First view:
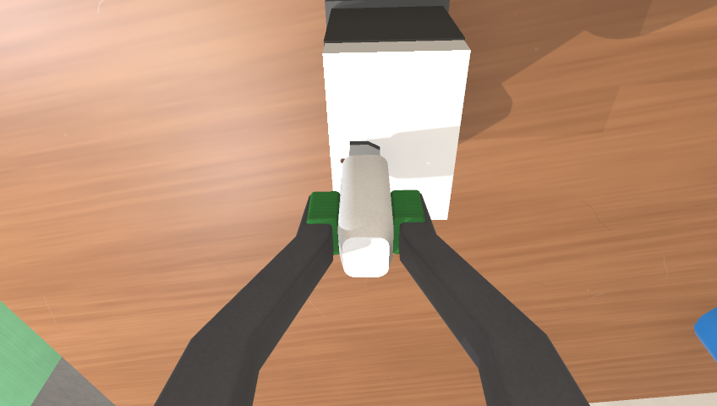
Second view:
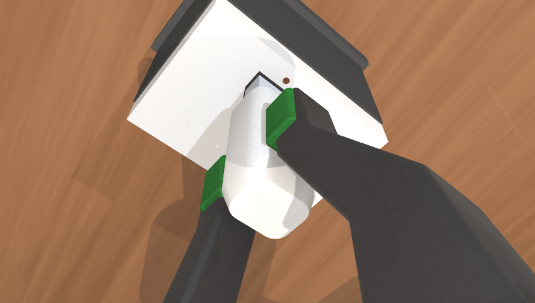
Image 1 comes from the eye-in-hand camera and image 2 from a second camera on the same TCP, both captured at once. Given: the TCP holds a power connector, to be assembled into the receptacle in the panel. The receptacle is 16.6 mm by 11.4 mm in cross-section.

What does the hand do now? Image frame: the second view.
It's lined up and straight, so slide it straight in.
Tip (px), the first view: [365, 163]
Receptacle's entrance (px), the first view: [365, 160]
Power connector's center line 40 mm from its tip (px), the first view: [365, 234]
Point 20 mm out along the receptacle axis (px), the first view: [365, 190]
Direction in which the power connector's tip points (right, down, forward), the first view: [0.01, -0.61, 0.79]
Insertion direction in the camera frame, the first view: [0.00, -0.61, 0.79]
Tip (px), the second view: [268, 102]
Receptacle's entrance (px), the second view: [268, 99]
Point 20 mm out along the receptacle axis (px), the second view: [268, 133]
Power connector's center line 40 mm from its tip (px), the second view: [268, 182]
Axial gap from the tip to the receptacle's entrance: 2 mm
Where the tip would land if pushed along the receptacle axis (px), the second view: [268, 99]
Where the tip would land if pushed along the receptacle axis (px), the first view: [365, 160]
